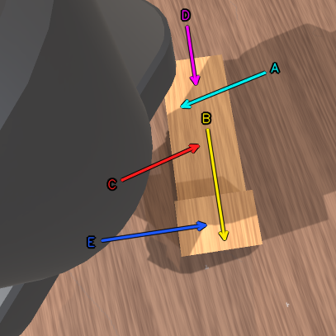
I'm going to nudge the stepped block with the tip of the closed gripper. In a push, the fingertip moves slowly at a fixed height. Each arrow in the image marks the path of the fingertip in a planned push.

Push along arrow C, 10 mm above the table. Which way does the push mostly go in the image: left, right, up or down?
right

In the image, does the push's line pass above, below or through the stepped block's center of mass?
Above it

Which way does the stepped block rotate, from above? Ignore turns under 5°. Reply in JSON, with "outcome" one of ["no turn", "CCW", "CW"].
{"outcome": "CW"}
